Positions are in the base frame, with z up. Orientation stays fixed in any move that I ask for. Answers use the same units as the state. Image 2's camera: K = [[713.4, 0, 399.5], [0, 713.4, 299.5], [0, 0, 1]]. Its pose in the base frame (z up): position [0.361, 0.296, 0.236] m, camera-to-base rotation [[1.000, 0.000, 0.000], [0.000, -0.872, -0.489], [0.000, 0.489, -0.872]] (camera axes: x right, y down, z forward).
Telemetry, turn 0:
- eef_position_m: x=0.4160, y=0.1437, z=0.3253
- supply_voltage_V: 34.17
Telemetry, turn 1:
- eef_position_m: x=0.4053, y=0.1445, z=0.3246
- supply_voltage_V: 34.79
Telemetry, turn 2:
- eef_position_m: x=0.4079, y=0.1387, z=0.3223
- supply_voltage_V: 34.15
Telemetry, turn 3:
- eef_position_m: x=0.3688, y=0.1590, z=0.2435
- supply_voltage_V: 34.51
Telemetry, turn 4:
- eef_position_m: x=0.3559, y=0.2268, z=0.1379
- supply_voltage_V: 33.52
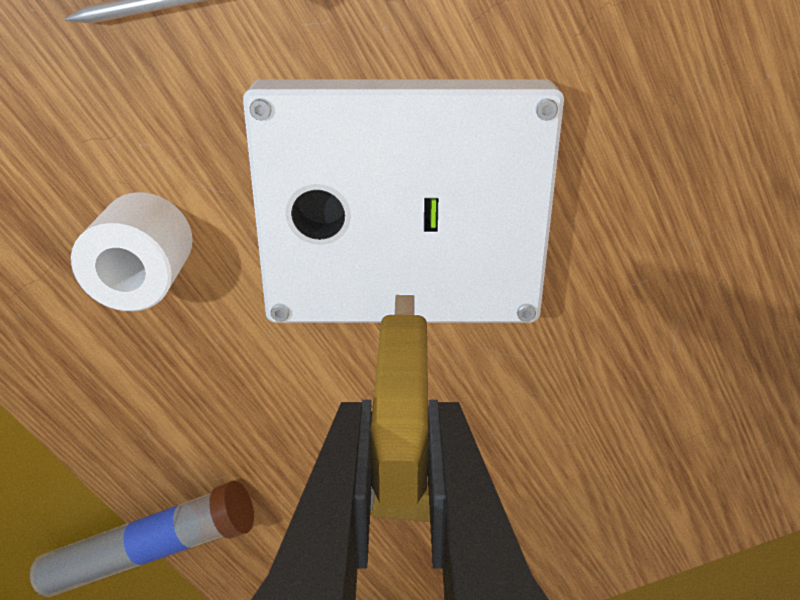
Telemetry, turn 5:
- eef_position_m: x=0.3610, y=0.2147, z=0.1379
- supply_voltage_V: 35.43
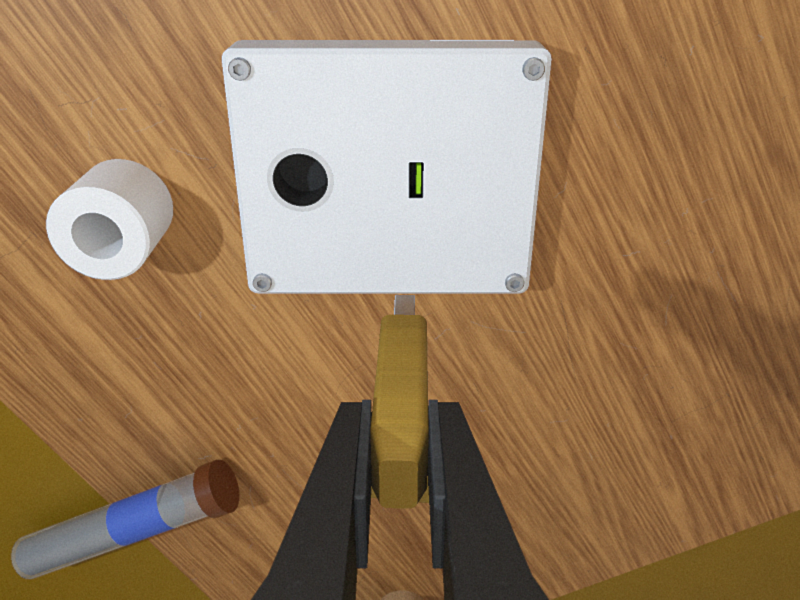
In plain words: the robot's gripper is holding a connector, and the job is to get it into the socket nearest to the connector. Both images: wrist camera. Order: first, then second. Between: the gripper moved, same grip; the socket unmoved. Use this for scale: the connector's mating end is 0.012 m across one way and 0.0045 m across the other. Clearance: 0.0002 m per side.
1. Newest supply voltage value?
35.43 V
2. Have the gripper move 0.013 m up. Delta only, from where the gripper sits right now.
x=0.0000, y=0.0000, z=0.0130
